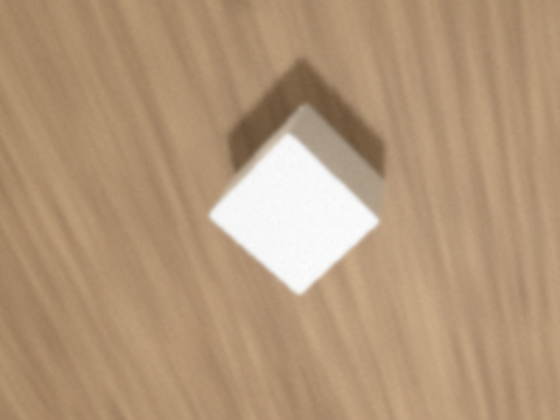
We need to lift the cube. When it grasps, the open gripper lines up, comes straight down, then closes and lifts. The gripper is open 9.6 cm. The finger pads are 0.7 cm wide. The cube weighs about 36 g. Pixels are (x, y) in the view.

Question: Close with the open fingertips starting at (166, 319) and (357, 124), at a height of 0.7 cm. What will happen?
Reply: It's held firmly, and lifts cleanly.
